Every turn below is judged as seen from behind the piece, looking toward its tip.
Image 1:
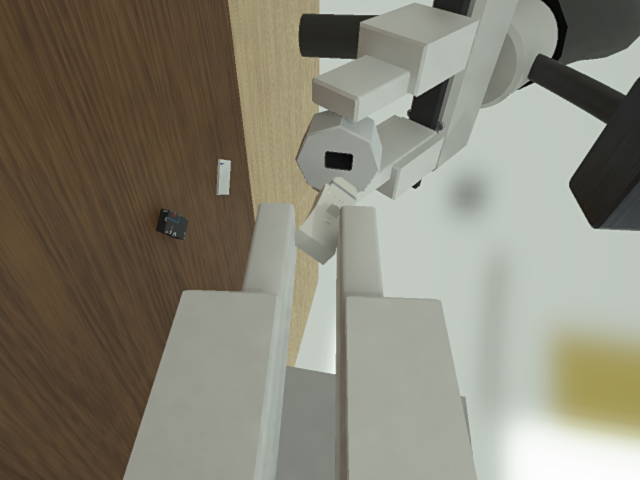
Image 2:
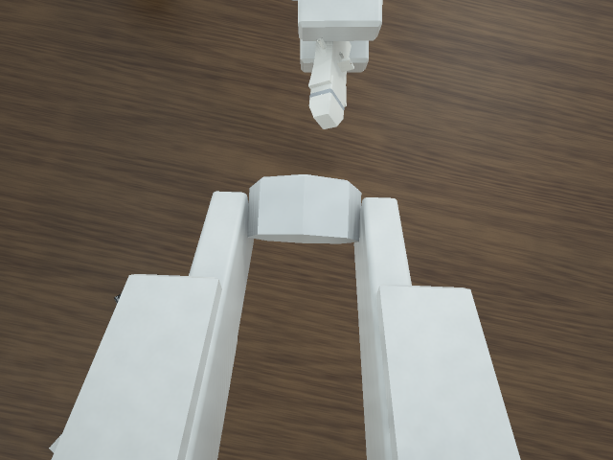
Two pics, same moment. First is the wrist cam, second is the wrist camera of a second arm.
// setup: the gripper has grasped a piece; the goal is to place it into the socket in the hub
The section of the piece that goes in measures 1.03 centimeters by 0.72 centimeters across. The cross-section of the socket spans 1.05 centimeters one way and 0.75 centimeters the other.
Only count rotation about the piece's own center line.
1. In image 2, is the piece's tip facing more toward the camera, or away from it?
toward
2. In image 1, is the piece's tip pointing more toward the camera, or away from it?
away
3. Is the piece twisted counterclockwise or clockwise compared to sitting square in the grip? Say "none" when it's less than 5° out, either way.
clockwise
